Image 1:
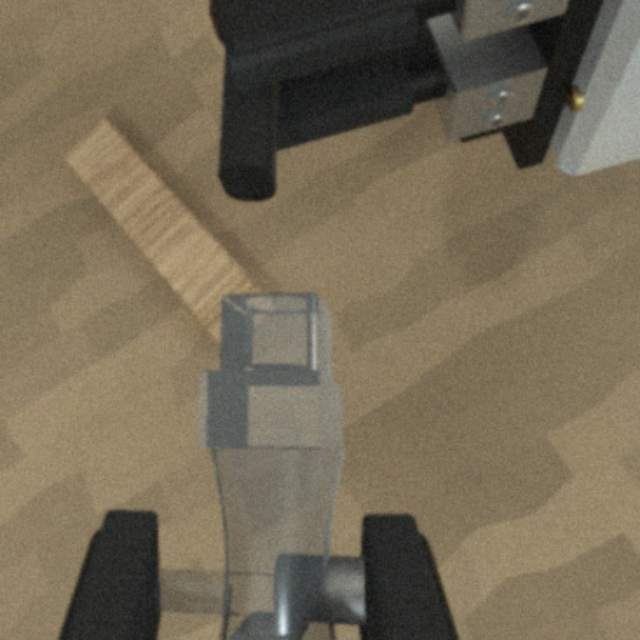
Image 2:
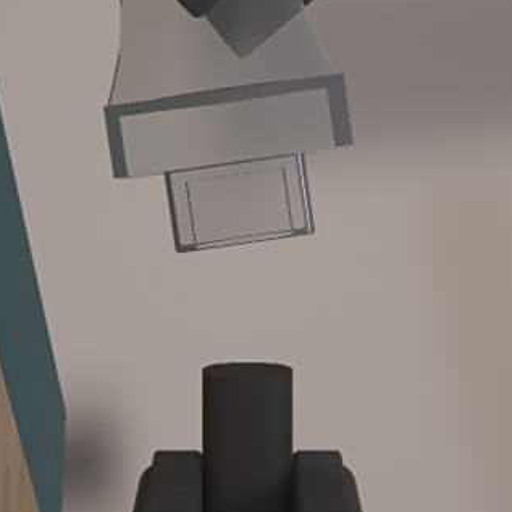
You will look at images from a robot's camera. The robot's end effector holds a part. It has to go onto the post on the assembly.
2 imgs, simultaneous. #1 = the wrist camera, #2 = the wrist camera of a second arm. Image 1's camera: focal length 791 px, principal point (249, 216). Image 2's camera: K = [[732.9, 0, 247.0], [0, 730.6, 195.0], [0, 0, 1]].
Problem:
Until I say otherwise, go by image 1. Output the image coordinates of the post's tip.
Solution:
(247, 184)
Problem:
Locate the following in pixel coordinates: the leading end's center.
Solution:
(279, 304)
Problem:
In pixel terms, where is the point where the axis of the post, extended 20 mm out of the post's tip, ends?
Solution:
(243, 301)
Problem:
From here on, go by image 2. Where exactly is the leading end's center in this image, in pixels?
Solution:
(244, 239)
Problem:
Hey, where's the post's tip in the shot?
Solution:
(247, 369)
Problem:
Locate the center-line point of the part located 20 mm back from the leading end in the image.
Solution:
(224, 103)
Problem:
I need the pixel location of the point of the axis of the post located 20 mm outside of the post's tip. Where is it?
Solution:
(247, 239)
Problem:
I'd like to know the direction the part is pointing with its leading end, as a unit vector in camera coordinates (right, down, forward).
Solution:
[0.14, 0.99, 0.02]
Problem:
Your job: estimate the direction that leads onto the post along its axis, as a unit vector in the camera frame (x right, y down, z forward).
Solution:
[0.00, 1.00, 0.02]
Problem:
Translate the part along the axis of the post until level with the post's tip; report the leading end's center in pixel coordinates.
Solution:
(244, 379)
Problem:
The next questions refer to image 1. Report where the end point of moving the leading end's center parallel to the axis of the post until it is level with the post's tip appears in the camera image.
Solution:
(281, 183)
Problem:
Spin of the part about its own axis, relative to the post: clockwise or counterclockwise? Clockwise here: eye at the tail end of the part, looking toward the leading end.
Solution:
counterclockwise
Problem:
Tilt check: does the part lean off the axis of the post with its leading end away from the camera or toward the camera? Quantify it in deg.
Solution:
8.1 deg toward
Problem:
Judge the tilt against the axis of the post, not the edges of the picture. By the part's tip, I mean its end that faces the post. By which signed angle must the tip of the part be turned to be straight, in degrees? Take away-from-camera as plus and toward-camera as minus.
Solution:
+8.1°
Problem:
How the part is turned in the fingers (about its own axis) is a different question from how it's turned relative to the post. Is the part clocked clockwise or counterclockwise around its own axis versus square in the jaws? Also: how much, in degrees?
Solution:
10.7 deg counterclockwise
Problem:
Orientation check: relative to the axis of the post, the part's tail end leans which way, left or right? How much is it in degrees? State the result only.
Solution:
1.2 deg right
